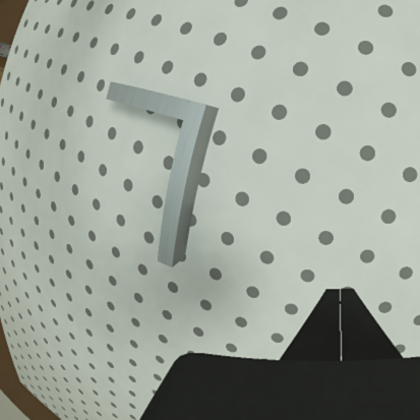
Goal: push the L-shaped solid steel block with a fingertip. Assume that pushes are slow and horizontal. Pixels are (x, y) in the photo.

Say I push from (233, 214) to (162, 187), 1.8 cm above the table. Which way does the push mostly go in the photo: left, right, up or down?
left

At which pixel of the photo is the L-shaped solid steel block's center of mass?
(169, 151)

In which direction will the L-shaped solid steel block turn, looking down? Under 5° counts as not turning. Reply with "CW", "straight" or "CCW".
CW
